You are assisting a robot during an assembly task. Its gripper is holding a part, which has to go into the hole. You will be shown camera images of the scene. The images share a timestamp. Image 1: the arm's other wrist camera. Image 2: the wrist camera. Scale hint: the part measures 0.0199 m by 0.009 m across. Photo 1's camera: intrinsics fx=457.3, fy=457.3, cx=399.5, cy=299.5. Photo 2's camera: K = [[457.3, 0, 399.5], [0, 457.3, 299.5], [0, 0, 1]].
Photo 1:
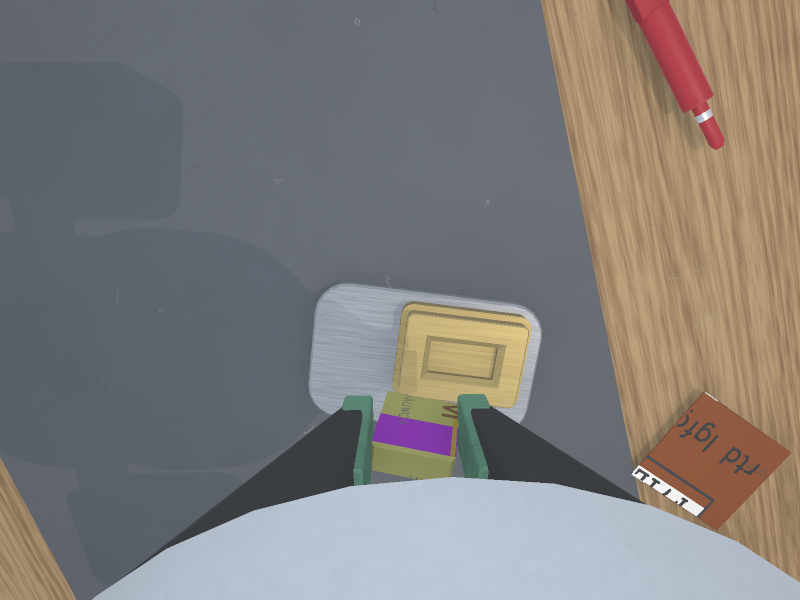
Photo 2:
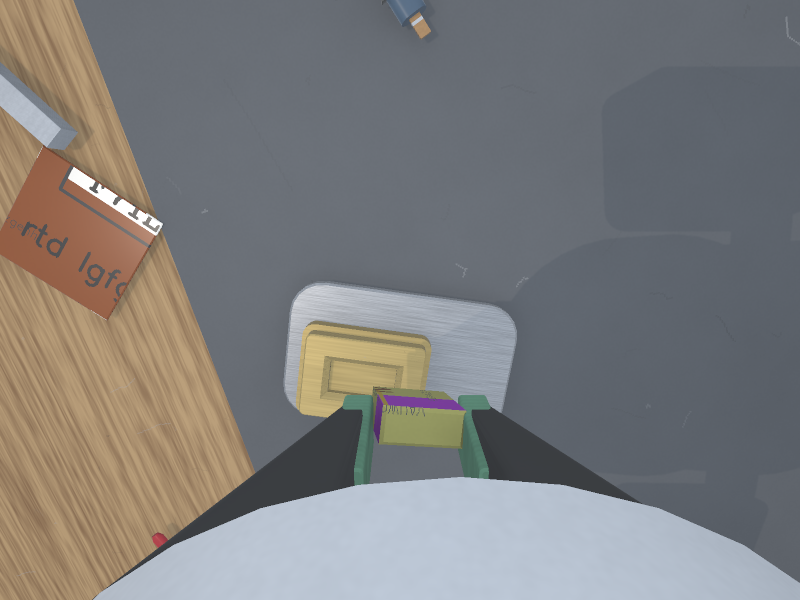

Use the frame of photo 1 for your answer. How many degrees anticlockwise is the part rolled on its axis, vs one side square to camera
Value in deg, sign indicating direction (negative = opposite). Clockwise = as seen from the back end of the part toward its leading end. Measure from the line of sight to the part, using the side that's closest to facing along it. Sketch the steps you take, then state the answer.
Across its leading end, its midline runs from (390, 402) to (454, 414)
Square to the camera, that would run from (390, 401) to (454, 416)
So it's rolled about 2° anticlockwise
=> 2
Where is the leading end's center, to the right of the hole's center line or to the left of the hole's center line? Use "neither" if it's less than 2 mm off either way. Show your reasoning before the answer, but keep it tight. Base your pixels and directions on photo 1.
Leading end at (422, 408), hole at (462, 362)
Gap along the axis ≈ 25.1 mm
Pushed straight in, it lands at (418, 374)
Its miss has a component of 46.0 px to the left
Scale that way ≈ 3.03 px/mm
Offset = 46.0 / 3.03 = 15.2 mm
=> left
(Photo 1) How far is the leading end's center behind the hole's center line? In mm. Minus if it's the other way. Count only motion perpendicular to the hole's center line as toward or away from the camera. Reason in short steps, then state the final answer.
Photo 1: leading end at (422, 408), hole at (462, 362)
Photo 2: leading end at (406, 404), hole at (361, 382)
Let g be the gap along the axis, d the offset away from photo 1's camera, and s the offset to the right in photo 1
s ≈ -15.2 mm
In photo 1 it looks 8.1 mm out along the axis: 0.37 g + 0.92 d + 0.12 s = 8.1
In photo 2 it looks 3.4 mm out along the axis: 0.4 g - 0.83 d + 0.39 s = 3.4
Solving: g = 24.9 mm, d = 0.8 mm
=> 0.8
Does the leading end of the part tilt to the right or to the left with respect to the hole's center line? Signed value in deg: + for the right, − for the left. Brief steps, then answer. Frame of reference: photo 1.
Leading end at (422, 408)
20 mm back along its center line: (411, 460)
If it were straight, that would be at (426, 447)
The difference has a component of 17.5 px to the left
At about 4.21 px/mm, that's 17.5 / 4.21 = 4.2 mm
Its back end leans asin(4.2 / 20) = 12° that way, so its leading end points to the right
=> 12
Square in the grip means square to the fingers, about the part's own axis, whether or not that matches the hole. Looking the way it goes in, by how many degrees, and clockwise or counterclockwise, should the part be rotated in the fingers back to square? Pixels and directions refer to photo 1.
It should be rotated 6° counterclockwise back to square.
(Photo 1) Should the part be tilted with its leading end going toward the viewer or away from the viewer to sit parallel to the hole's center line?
away
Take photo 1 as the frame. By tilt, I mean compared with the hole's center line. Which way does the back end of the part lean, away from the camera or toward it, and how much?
Away from the camera, 9 degrees.
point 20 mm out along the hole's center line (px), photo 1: (472, 386)
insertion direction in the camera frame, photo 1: [0.00, -0.22, 0.98]
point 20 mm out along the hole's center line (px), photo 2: (355, 409)
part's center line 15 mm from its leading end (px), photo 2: (417, 419)
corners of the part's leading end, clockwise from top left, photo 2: (375, 388), (439, 393), (436, 419), (372, 415)
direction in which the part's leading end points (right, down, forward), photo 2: [-0.17, -0.03, 0.99]
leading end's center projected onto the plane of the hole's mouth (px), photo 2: (405, 370)
